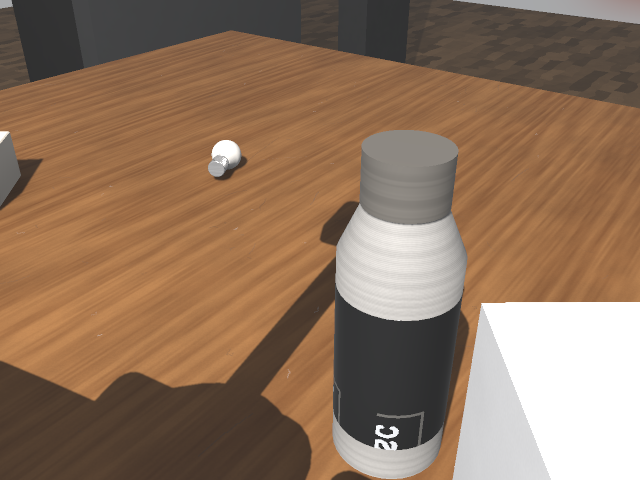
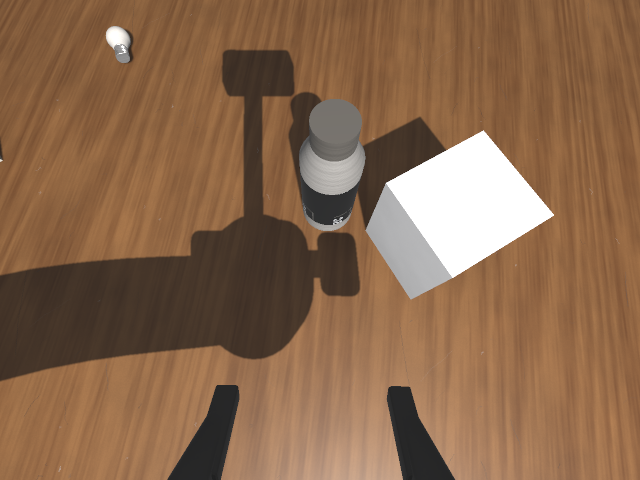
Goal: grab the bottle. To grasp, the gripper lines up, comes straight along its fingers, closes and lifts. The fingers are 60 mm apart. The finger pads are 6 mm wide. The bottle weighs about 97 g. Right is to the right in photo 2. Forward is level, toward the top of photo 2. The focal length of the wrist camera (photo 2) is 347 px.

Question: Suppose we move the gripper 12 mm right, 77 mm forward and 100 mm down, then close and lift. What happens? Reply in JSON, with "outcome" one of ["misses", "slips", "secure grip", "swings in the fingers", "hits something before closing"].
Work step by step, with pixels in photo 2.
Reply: Open fingertips: (289, 263) and (369, 264)
Their height above the table: 21 mm
Way in: clear.
Between the pads: nothing. They close 44 mm to the side of it.
Answer: {"outcome": "misses"}

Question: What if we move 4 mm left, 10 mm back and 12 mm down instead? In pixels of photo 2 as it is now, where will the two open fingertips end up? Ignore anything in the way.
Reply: (234, 413) and (374, 414)

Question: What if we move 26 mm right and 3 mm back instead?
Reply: (302, 398) and (450, 399)

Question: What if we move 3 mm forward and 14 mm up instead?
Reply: (231, 386) and (393, 388)

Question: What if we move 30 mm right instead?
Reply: (312, 391) and (459, 392)
